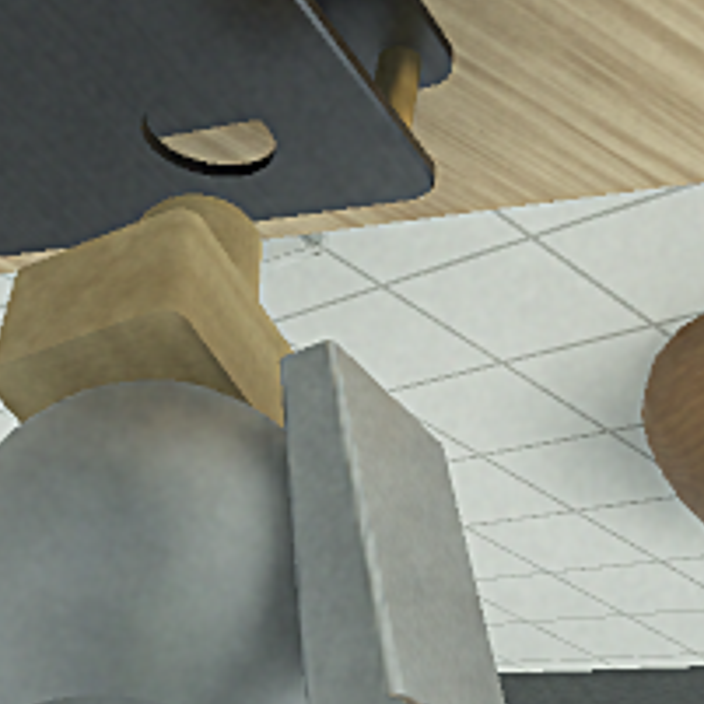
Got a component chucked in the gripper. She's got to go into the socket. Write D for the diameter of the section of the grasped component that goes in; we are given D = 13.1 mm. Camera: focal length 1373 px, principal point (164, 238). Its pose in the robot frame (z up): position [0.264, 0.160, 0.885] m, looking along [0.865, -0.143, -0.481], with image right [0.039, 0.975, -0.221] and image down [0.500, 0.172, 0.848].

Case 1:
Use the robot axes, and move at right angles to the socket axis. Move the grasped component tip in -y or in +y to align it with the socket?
-y
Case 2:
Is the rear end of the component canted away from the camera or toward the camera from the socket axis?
toward
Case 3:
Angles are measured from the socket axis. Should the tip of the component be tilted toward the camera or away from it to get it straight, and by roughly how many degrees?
Toward the camera, 20.6°
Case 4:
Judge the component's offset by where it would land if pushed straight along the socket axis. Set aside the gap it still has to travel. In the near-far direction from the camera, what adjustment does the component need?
Move it farther from the camera.
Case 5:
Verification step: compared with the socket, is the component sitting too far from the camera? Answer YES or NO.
NO
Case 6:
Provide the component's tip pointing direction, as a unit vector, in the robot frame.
[0.34, -0.11, -0.93]
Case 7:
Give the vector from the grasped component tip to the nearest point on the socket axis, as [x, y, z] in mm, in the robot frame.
[3.5, -2.2, 0.0]
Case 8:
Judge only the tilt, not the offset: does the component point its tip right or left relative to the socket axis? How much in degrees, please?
left, 3.7°
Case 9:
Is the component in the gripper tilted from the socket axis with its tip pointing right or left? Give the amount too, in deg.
left, 3.7°
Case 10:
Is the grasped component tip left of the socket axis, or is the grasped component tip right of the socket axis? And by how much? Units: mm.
right, 1.6 mm
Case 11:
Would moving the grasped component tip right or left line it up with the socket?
left
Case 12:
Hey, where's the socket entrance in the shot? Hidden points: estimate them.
(207, 138)
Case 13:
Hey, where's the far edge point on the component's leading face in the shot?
(188, 287)
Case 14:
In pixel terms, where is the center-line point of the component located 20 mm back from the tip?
(178, 387)
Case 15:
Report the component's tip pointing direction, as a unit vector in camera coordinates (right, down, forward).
[0.11, -0.64, 0.76]
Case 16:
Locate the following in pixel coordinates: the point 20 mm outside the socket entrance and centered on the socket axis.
(167, 299)
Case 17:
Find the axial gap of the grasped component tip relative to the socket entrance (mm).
14.9 mm
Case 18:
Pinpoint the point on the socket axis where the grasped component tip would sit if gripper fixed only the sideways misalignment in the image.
(177, 256)
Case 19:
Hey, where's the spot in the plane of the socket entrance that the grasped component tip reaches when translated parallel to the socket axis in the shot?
(227, 123)
